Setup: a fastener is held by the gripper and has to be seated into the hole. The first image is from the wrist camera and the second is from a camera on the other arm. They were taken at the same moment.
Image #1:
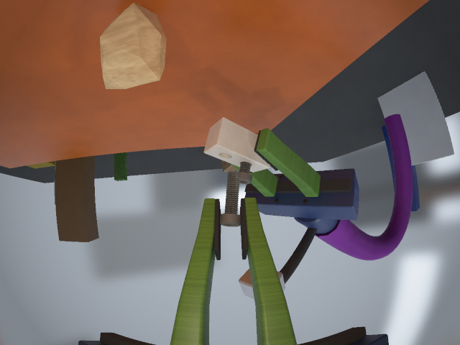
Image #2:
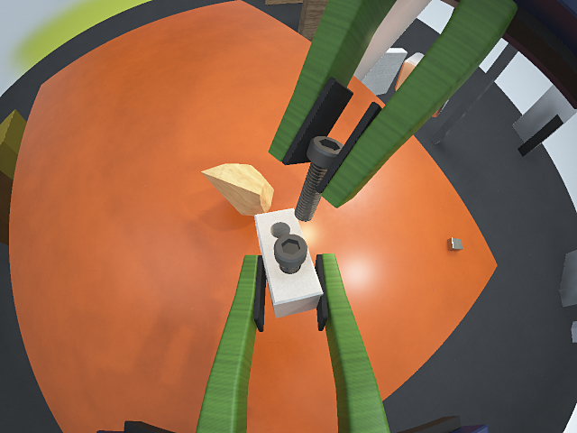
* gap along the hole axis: 13 mm
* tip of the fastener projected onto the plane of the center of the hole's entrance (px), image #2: [301, 233]
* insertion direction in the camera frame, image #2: [-0.02, 0.64, 0.77]
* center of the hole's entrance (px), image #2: [280, 230]
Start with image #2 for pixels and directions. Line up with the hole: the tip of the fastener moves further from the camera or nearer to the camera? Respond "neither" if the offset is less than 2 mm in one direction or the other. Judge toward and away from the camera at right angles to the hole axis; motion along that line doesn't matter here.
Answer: neither
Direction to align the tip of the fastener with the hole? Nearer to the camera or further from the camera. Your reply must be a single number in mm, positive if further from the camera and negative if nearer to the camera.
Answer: 2
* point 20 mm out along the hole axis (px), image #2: [279, 199]
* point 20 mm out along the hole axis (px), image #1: [219, 183]
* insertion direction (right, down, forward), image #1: [0.18, -0.94, 0.30]
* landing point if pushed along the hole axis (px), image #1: [237, 154]
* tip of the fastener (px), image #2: [303, 214]
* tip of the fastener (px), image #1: [233, 173]
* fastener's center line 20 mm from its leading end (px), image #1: [231, 203]
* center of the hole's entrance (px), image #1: [225, 155]
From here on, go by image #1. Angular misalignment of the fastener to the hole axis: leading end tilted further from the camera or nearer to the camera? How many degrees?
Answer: further, 10 degrees
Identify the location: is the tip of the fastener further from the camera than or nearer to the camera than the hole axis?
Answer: nearer
